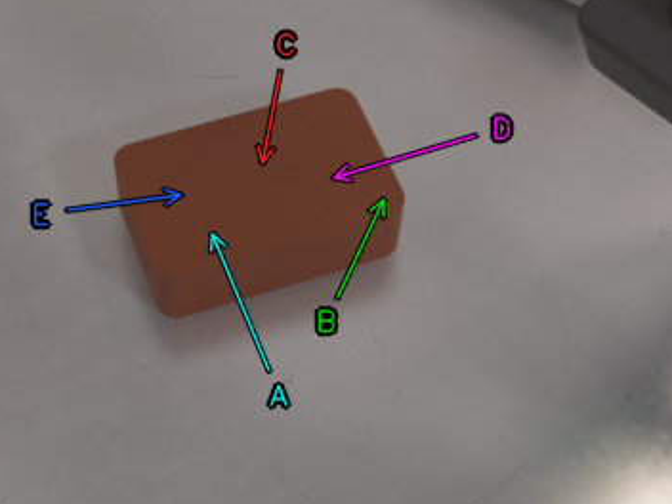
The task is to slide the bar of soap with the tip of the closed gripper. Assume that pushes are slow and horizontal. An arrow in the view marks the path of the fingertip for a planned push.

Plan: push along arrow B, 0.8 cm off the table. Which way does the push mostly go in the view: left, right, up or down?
up

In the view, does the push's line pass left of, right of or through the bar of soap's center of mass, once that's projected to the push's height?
Right of it

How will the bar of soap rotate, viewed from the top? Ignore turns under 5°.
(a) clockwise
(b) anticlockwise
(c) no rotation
b
